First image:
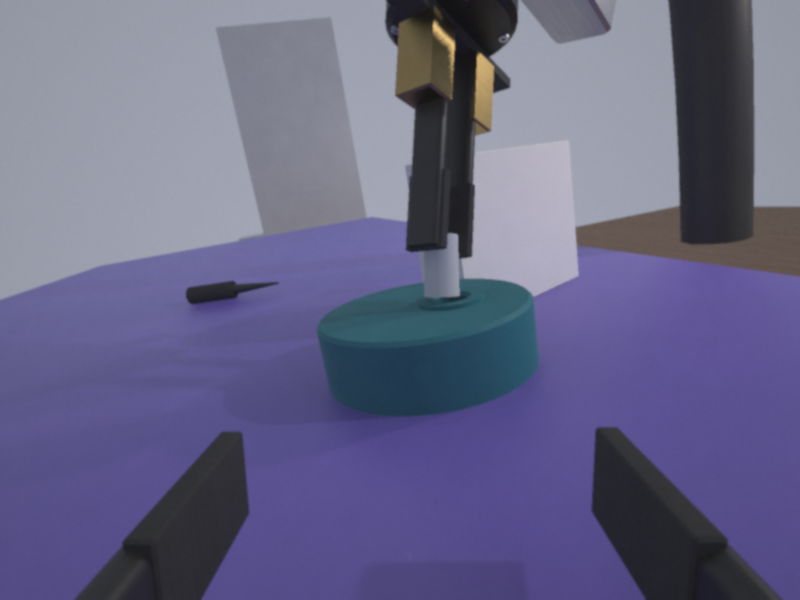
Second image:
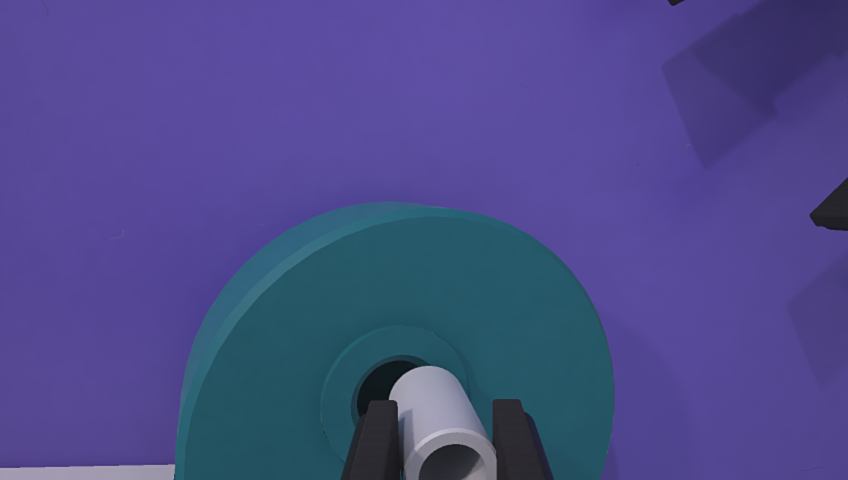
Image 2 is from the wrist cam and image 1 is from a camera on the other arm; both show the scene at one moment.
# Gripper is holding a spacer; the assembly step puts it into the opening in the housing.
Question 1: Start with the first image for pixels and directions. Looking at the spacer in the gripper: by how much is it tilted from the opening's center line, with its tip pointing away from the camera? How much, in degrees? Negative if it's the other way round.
-11

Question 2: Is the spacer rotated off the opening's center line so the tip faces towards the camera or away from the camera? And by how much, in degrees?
Towards, 11°

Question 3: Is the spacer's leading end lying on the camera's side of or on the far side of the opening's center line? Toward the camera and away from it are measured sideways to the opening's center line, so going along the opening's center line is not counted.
Camera's side

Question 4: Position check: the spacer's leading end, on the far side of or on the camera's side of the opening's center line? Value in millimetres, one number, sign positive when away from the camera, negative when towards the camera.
-4.4

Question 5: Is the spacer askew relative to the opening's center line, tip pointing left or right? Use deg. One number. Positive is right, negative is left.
-6
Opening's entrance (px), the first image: (449,296)
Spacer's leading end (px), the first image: (441,296)
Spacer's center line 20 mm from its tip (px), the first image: (440,252)
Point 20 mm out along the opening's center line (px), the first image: (444,255)
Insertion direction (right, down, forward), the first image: [0.16, 0.96, 0.24]
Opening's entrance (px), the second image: (398,401)
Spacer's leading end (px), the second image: (426,402)
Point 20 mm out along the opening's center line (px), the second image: (434,444)
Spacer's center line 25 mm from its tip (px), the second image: (449,466)
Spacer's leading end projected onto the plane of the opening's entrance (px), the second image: (423,399)
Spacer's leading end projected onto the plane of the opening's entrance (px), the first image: (442,300)
